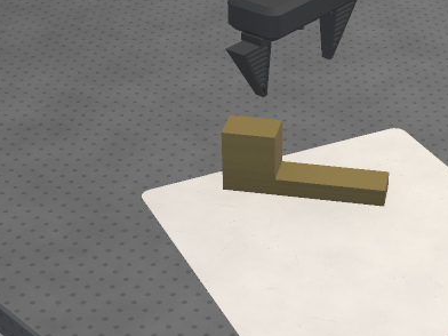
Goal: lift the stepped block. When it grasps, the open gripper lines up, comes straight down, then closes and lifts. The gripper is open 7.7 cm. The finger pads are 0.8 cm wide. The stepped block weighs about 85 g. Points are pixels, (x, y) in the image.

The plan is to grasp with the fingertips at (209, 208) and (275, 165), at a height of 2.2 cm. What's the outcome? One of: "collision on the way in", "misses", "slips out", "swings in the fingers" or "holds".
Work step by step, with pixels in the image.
Way in: a finger hits the stepped block at (277, 133).
Answer: collision on the way in
